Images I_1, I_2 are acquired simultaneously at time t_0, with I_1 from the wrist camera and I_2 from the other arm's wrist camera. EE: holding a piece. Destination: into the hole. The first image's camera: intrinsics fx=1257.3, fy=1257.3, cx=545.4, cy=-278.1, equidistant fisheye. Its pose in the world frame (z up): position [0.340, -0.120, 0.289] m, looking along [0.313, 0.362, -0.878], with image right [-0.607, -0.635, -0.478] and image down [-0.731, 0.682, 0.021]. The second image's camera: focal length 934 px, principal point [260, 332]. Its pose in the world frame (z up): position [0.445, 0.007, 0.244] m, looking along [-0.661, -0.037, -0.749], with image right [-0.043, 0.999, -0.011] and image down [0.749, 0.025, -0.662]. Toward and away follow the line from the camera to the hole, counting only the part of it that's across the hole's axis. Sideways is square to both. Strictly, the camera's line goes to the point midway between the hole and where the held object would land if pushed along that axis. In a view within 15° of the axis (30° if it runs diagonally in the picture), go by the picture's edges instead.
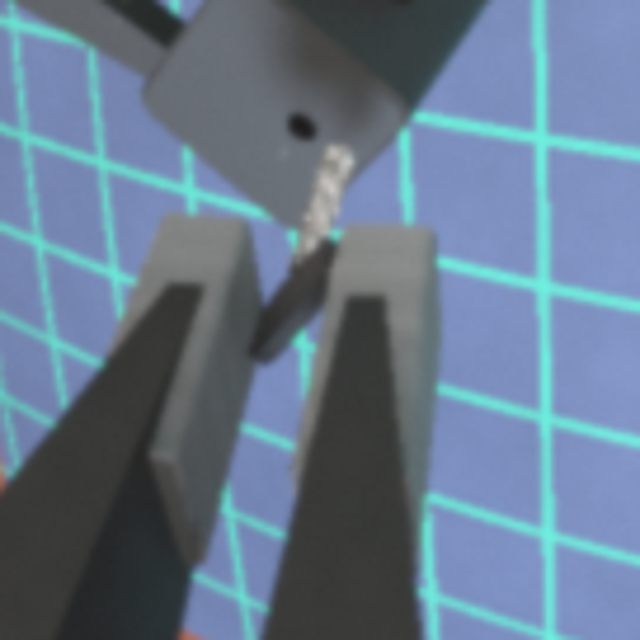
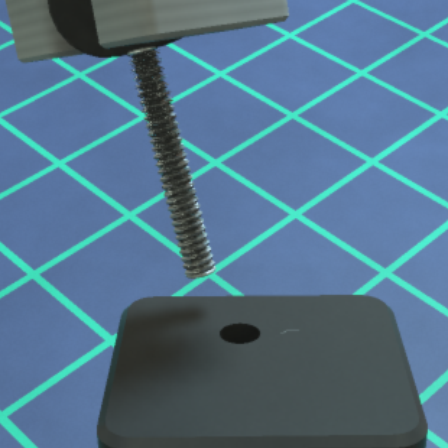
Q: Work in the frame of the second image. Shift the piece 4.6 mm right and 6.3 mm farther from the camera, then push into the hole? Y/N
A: No. That move goes the wrong way. Swing the piece's tail end 13° right and 10° closer to the camera, pivoting on its leading end. Move the piece 4.6 mm right and 6.3 mm closer to the camera. Then guide it straight in.
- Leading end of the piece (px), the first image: [338, 156]
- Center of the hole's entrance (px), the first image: [301, 127]
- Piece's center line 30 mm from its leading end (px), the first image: [300, 285]
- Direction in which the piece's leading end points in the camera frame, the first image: [0.00, -0.18, 0.98]
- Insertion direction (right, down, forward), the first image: [0.26, -0.25, 0.93]
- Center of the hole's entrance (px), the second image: [239, 333]
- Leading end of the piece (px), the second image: [201, 273]
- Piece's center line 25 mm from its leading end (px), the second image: [147, 68]
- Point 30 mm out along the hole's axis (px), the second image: [237, 84]
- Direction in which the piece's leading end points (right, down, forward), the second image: [0.22, 0.91, 0.35]
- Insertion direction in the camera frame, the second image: [0.00, 0.87, 0.50]
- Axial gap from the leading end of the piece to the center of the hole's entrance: 5.0 mm
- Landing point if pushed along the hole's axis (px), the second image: [202, 309]
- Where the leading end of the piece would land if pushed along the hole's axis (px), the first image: [352, 137]
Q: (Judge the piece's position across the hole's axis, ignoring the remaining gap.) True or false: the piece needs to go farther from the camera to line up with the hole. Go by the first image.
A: True
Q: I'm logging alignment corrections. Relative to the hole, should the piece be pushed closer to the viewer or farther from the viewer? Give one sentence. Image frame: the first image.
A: It should be pushed farther from the viewer.
